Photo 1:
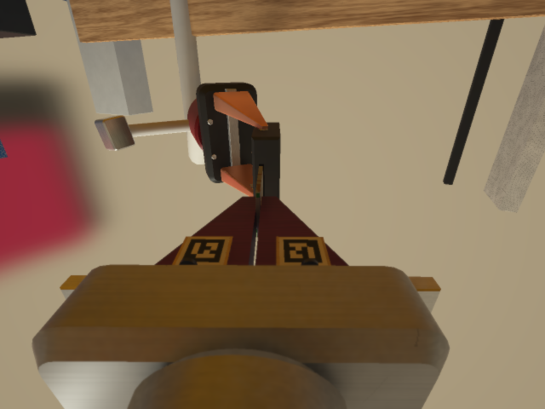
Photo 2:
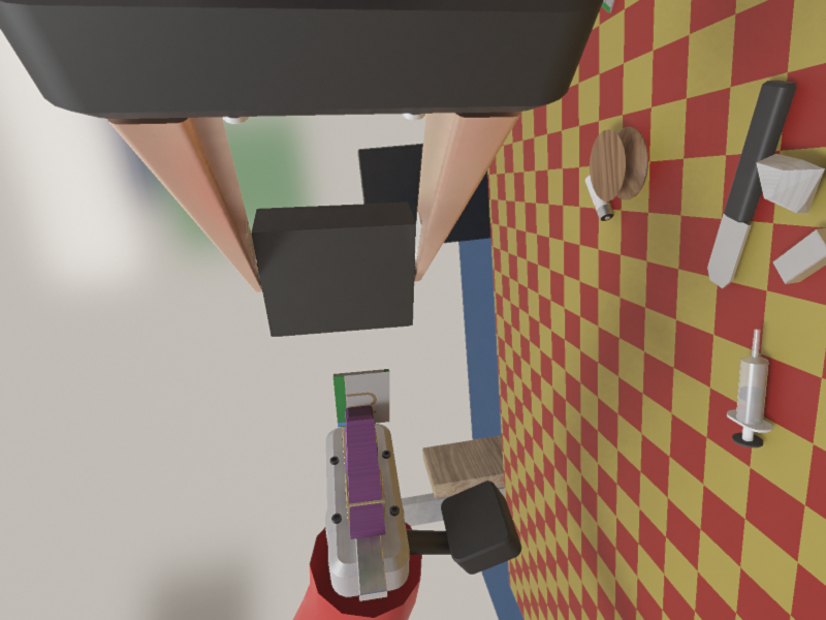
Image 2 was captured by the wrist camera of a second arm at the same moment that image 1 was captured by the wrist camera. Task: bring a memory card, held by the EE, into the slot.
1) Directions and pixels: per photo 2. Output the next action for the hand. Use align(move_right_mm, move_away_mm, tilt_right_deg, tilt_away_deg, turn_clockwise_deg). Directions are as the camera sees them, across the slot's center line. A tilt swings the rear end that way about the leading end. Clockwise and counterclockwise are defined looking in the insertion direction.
align(-9.5, -1.0, 0, 0, 0)
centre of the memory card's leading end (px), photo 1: (261, 186)
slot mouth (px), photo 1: (261, 182)
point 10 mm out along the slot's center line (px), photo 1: (261, 188)
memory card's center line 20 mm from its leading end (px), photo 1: (259, 203)
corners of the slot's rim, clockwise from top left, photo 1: (258, 164), (264, 164), (264, 198), (259, 198)
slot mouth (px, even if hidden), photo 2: (334, 325)
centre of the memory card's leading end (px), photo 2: (361, 372)
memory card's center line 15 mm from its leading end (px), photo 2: (362, 397)
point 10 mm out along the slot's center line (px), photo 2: (336, 345)
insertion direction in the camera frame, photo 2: [0.02, -0.81, -0.59]
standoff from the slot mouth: 27.1 mm
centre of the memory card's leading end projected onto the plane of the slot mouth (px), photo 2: (358, 321)
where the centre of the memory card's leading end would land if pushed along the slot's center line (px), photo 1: (263, 168)
